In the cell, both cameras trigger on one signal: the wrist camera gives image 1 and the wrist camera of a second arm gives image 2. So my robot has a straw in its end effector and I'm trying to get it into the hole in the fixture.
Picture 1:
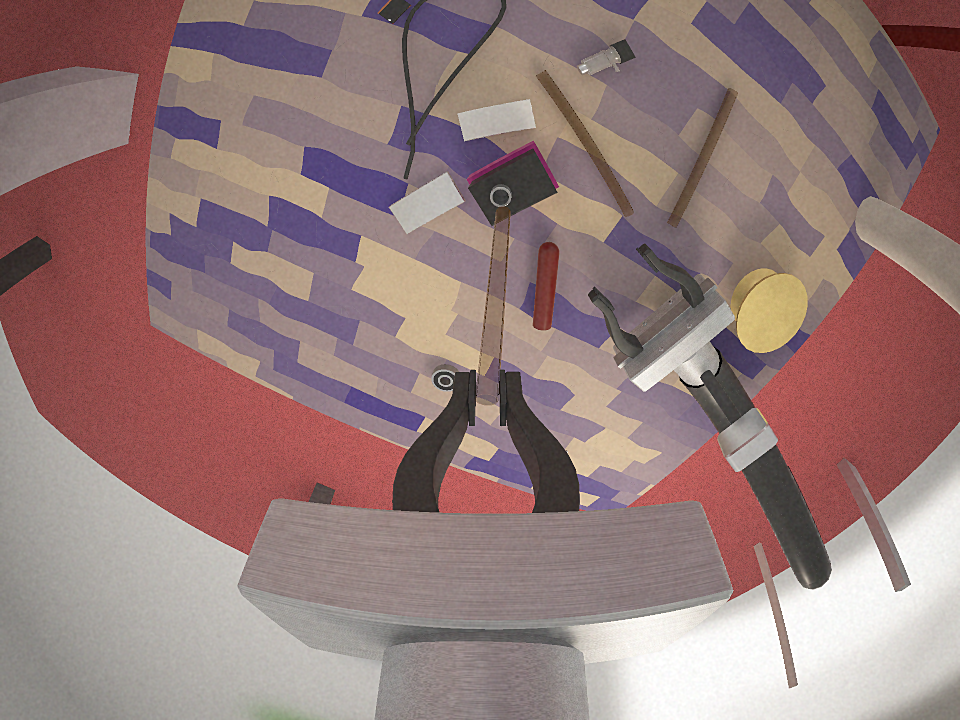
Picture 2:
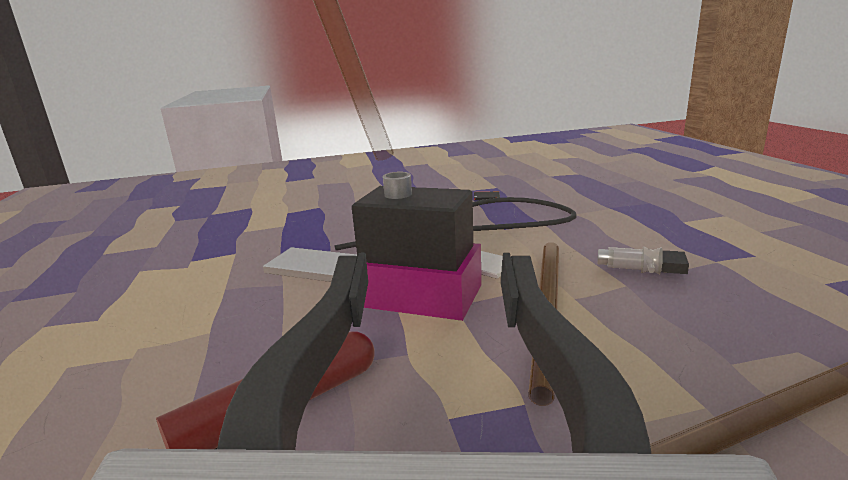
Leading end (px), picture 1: (503, 212)
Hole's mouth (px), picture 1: (500, 197)
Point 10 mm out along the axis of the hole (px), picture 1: (500, 200)
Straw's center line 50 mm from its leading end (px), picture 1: (499, 255)
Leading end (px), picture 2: (384, 155)
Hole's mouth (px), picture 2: (396, 175)
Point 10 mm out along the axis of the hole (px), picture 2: (395, 157)
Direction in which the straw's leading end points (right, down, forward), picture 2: [0.30, 0.80, 0.53]
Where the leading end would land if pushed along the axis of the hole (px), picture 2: (386, 179)
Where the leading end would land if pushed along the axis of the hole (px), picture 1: (503, 208)
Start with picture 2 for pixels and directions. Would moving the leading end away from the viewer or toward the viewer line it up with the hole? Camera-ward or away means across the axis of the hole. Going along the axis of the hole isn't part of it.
Away
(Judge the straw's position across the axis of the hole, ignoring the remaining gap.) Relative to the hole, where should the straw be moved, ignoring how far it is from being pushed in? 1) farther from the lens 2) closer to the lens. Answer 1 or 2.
1
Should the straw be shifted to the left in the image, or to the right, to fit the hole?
It should be shifted to the right.
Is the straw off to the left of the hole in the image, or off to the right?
It's off to the left.
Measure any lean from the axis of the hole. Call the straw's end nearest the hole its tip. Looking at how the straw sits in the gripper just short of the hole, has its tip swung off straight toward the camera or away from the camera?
Its tip has swung 10° away from the camera.
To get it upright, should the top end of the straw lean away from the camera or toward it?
away
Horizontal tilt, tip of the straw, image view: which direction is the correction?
Left
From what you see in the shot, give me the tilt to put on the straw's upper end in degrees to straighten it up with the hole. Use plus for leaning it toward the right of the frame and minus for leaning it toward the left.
15°
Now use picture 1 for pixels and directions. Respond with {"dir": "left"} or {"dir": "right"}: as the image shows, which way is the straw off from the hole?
{"dir": "right"}
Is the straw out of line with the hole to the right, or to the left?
right
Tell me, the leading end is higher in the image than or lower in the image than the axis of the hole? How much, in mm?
Lower, 8.2 mm
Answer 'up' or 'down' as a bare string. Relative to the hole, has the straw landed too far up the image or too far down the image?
down
